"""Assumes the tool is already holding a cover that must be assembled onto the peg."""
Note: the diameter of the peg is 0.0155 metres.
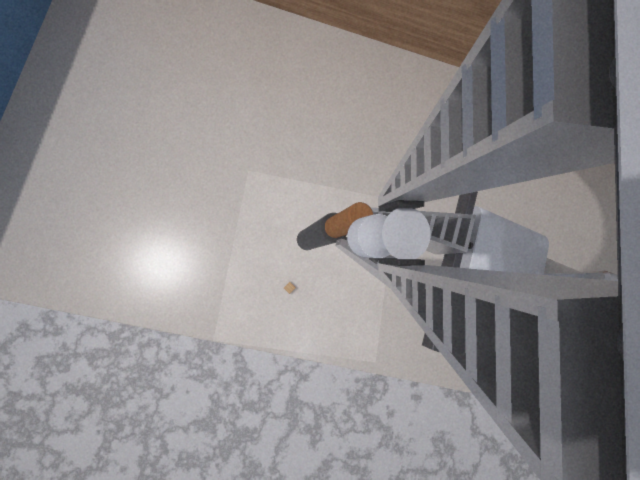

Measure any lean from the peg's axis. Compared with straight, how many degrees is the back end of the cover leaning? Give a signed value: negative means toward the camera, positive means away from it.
-2.6°

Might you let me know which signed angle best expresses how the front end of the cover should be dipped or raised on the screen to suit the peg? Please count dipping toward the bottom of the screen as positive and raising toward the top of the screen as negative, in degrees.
+3.2°

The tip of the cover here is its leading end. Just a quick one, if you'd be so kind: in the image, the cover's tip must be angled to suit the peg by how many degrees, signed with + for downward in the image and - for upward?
+3.2°

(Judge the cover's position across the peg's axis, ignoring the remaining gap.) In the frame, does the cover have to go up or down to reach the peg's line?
It has to go up in the frame.

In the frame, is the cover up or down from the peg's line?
It's down from the line in the frame.

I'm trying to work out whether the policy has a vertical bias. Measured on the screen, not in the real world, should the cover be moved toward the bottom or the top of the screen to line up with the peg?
Top
